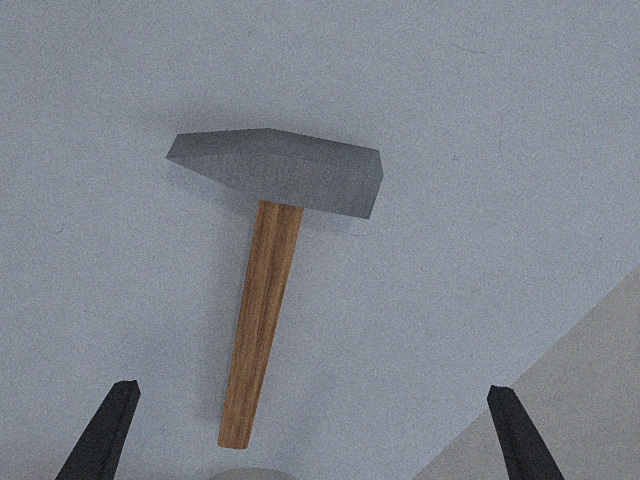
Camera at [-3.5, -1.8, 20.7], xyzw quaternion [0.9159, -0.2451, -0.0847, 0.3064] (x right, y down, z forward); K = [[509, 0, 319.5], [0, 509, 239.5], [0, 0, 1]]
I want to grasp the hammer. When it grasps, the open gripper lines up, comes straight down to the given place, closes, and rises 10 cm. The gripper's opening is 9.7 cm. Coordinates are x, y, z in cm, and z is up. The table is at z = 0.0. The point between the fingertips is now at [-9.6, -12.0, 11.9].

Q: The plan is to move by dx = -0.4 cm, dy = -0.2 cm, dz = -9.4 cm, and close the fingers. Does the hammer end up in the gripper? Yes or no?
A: No

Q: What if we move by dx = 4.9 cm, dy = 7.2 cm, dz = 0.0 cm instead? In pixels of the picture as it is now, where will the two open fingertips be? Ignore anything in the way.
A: [67, 78] and [621, 88]

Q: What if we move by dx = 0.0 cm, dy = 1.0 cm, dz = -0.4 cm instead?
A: [117, 355] and [472, 360]

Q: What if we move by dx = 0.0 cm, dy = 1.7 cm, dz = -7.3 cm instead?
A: [163, 198] and [422, 203]

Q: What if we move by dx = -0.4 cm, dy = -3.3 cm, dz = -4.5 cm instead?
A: [223, 338] and [476, 342]

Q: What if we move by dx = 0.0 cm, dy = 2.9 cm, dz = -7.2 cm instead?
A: [141, 176] and [410, 181]

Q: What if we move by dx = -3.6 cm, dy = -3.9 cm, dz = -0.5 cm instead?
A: [142, 467] and [422, 471]

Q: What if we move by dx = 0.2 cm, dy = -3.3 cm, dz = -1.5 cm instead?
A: [224, 400] and [514, 404]
